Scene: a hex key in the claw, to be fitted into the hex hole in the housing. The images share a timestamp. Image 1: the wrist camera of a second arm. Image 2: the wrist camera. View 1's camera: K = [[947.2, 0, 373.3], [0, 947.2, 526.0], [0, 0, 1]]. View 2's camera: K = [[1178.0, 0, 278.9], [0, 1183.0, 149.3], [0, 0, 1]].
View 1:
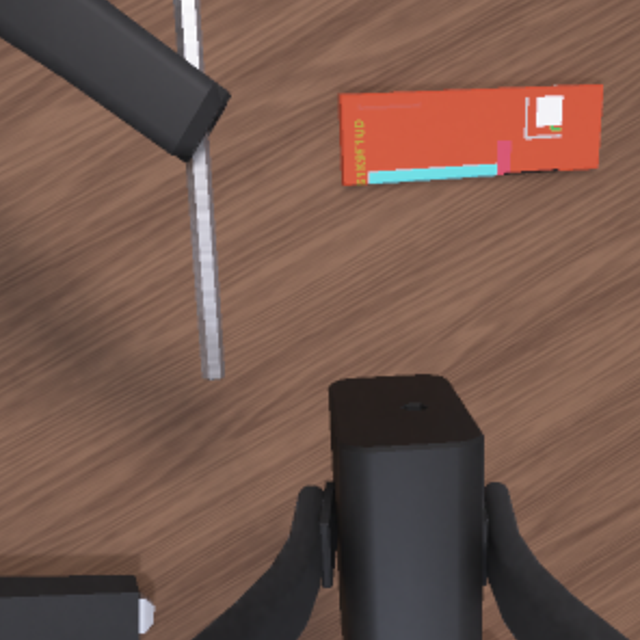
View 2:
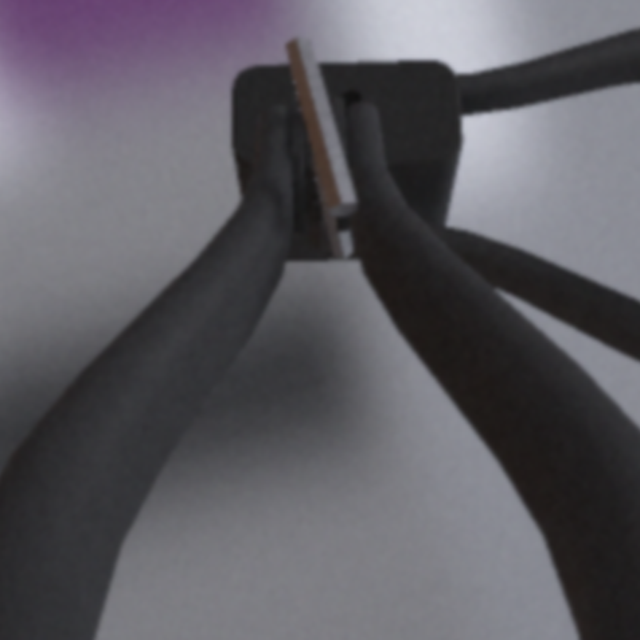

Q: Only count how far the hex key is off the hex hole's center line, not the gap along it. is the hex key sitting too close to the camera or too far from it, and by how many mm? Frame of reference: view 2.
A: too close to the camera, 30.0 mm
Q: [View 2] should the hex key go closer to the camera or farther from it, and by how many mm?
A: farther from the camera, 30.0 mm
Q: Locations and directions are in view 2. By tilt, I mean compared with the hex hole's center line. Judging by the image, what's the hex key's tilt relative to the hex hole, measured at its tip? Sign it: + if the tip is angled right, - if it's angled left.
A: 5°
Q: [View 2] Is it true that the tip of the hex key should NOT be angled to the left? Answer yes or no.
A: no
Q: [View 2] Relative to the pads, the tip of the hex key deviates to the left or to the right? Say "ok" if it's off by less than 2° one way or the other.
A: Right
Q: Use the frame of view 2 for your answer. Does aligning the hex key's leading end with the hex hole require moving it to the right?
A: Yes
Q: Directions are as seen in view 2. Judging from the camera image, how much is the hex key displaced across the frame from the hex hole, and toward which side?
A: 1.0 mm toward the left
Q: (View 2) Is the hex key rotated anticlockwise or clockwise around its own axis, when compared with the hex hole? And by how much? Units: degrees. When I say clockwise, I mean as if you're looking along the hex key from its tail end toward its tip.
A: Can't tell exactly from this view: somewhere between 4° anticlockwise and 35° anticlockwise. I'd look again from closer, or from another side.
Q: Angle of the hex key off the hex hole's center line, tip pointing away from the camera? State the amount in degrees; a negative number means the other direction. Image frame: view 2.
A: -1
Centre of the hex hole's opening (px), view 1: (415,406)
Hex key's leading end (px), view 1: (213,378)
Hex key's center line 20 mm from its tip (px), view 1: (203,238)
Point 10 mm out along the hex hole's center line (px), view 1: (413,341)
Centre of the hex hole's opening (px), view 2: (350,99)
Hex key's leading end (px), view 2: (342,249)
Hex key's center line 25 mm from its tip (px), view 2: (327,179)
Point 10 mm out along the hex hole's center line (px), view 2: (351,69)
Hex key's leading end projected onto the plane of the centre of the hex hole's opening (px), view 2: (342,261)
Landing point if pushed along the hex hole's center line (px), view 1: (217,413)
